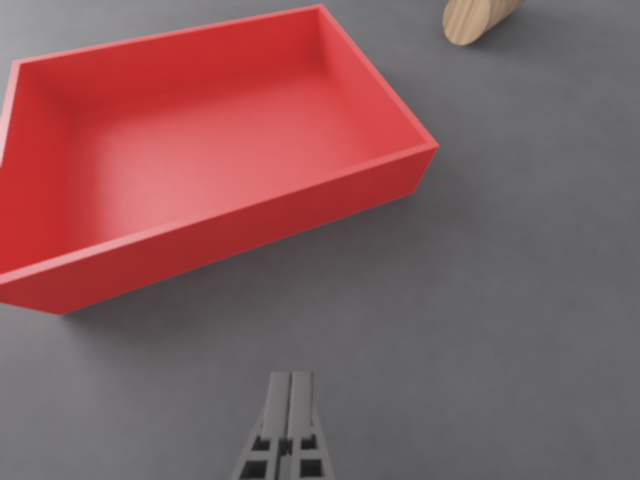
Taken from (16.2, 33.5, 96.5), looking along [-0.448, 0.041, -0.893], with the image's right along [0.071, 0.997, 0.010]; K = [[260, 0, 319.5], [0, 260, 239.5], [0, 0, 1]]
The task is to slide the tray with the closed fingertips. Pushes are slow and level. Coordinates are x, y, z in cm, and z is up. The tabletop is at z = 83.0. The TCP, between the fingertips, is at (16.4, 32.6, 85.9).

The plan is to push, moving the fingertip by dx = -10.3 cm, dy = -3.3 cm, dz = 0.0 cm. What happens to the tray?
It slides along with almost no turn.
